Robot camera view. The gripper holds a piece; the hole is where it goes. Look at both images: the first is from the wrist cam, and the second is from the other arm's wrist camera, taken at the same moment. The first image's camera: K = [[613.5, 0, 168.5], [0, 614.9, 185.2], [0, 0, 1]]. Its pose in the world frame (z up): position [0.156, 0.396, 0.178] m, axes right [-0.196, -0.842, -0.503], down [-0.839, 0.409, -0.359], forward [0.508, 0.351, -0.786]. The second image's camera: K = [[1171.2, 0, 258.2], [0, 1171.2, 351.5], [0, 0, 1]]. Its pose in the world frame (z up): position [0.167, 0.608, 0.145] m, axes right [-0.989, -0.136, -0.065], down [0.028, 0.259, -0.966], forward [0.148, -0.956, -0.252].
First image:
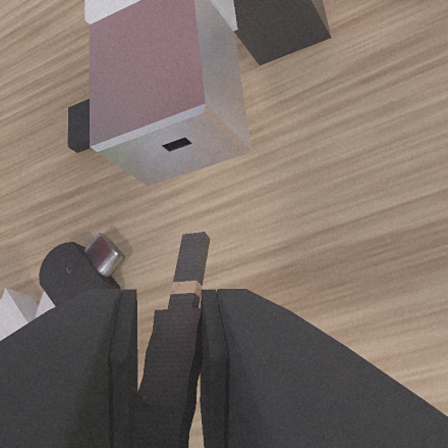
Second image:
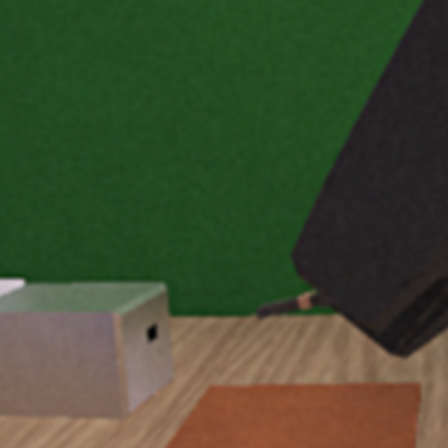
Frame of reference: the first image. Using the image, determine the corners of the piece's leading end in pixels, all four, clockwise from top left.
(182,234), (205,231), (210,237), (187,240)

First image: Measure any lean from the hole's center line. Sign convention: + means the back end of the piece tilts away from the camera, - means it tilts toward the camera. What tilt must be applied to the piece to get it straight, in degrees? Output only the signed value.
+9

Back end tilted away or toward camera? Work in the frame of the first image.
toward

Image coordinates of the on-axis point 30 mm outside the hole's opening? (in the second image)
(331,335)

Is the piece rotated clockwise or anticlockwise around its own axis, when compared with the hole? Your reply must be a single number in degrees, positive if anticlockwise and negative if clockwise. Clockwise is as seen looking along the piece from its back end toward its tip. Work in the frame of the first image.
-1

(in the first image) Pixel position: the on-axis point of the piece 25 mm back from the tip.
(163,413)

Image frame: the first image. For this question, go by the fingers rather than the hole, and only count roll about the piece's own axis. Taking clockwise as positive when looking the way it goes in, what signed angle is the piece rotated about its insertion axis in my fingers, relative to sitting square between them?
-29°

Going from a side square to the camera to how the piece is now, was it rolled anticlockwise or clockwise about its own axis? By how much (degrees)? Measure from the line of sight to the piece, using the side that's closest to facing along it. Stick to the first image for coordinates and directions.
anticlockwise, 32 degrees

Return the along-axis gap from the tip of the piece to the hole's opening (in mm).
17.7 mm

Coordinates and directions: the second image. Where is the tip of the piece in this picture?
(261,311)

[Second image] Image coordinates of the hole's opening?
(152,333)

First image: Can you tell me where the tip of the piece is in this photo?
(196,235)

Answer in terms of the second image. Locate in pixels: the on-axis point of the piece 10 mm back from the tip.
(316,298)

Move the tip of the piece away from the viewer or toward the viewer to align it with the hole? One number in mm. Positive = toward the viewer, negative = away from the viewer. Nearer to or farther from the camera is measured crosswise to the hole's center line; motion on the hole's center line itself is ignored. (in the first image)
-4.1

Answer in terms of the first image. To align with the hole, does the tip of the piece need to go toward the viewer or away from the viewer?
away

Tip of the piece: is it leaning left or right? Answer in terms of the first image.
Right.

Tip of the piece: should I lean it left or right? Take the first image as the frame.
Left.

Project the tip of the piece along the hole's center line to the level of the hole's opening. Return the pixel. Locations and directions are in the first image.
(186,130)

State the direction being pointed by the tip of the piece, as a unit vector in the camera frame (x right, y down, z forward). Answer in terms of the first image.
[0.18, -0.80, 0.57]

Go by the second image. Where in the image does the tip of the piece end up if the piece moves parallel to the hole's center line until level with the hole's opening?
(158,311)

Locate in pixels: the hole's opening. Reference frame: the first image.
(176,144)
